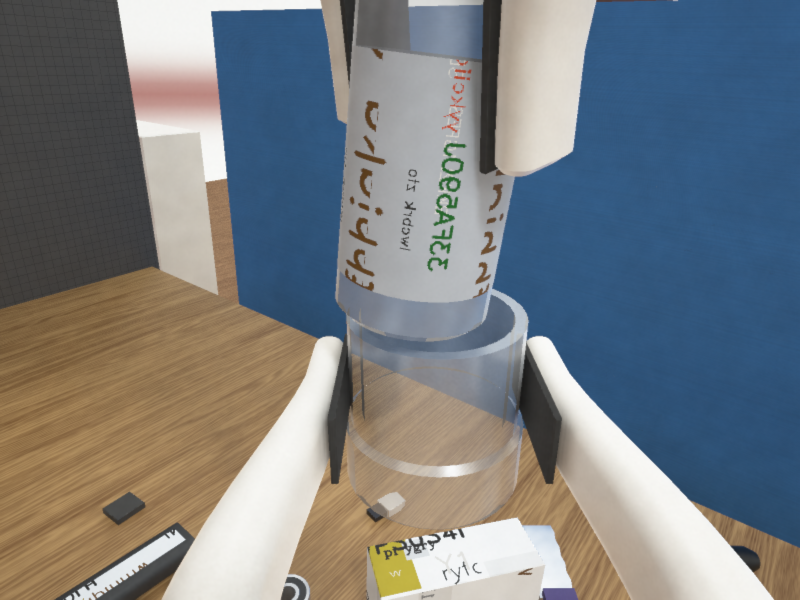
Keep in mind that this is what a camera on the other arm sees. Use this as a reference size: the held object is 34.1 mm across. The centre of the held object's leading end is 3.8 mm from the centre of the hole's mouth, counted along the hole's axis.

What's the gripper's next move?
Tilt the held object's back end 6° left, pivoting on its leading end. Move the held object 6 mm right and 5 mm away from the camera. Then slide it straight in.
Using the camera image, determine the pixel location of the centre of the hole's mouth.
[436, 313]
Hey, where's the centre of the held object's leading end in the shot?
[410, 307]
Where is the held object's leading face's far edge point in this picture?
[412, 281]
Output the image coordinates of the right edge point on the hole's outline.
[514, 314]
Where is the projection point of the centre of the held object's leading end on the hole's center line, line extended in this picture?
[437, 298]
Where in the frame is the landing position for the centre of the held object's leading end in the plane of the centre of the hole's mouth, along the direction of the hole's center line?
[410, 322]
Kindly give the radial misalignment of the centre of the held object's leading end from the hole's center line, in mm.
8 mm
